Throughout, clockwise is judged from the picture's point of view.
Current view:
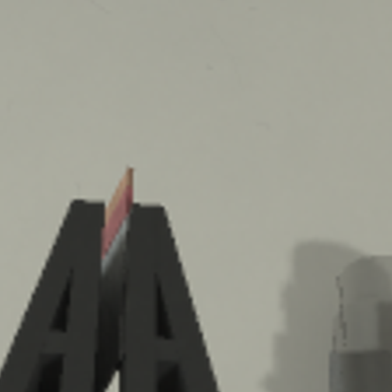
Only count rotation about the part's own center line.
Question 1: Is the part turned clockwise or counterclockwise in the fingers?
Clockwise

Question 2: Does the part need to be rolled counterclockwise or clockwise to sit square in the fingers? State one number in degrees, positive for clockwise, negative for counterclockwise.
-19.9
